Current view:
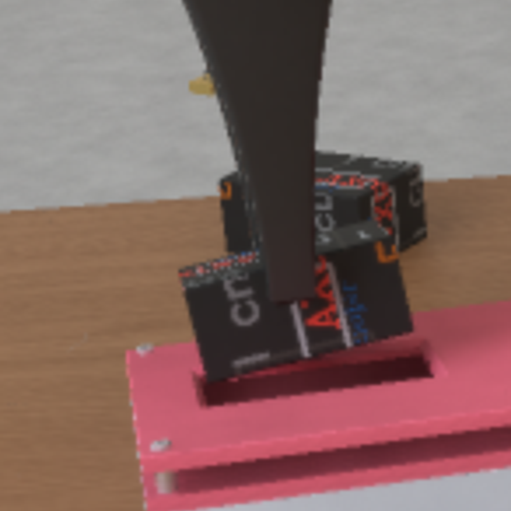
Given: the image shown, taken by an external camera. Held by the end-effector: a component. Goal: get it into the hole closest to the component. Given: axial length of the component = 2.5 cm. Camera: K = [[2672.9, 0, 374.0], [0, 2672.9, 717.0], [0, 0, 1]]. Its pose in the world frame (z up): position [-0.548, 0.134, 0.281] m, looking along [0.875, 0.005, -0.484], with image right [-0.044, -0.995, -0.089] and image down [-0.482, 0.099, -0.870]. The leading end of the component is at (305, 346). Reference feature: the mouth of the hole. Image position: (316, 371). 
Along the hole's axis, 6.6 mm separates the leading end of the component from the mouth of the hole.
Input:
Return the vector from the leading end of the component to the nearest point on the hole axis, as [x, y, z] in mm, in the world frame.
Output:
[-1.0, -2.1, 0.2]
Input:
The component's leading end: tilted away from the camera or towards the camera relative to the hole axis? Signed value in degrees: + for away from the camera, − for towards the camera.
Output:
-2
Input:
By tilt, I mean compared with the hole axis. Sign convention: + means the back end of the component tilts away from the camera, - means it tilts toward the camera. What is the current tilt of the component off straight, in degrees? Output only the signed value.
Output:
+2
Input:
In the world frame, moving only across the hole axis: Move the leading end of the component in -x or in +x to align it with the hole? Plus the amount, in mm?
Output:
Hard to tell from this view: probably between 6.0 mm -x and 10.0 mm +x. I'd look again from closer, or from another side.
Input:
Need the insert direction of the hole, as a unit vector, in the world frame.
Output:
[-0.13, -0.01, -0.99]
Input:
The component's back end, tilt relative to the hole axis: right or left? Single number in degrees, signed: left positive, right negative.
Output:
+7
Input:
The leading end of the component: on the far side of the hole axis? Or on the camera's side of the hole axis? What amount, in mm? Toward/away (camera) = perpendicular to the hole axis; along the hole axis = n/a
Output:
Can't tell exactly from this view: somewhere between 9.0 mm to the camera's side and 7.0 mm to the far side. I'd look again from closer, or from another side.
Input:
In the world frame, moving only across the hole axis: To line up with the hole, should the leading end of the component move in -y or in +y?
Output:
-y
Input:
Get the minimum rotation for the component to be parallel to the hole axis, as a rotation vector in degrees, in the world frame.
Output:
[7, -2, -1]
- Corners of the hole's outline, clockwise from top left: (198, 368), (419, 339), (440, 374), (207, 405)
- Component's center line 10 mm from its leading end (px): (296, 309)
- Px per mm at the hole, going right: 3.9
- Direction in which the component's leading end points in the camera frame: [0.23, 0.92, 0.32]
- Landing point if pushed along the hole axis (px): (308, 371)
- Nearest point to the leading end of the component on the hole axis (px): (313, 346)
